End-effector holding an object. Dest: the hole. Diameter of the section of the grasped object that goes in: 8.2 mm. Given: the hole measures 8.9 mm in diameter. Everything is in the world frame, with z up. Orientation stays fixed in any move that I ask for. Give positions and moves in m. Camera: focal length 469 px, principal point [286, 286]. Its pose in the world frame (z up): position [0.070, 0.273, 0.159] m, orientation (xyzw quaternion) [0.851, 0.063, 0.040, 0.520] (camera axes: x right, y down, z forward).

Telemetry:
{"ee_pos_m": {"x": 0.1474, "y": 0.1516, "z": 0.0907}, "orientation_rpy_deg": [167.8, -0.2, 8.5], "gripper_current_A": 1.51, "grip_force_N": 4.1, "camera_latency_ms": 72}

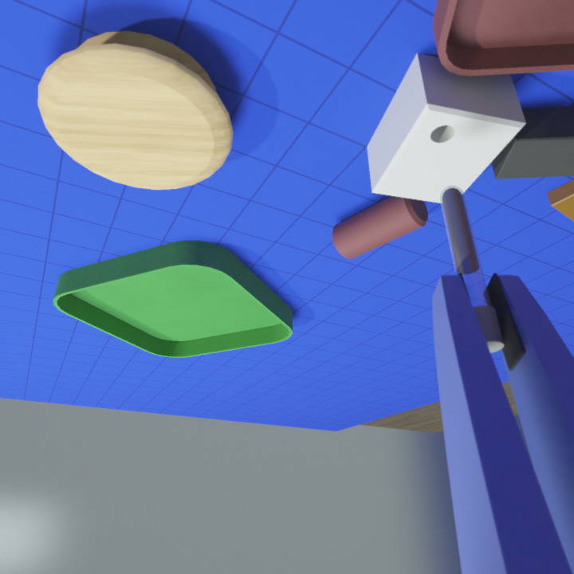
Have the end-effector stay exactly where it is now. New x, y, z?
{"x": 0.1474, "y": 0.1516, "z": 0.0907}
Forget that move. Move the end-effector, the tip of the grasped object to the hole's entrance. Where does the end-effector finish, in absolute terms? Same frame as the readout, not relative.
{"x": 0.1468, "y": 0.1549, "z": 0.0679}
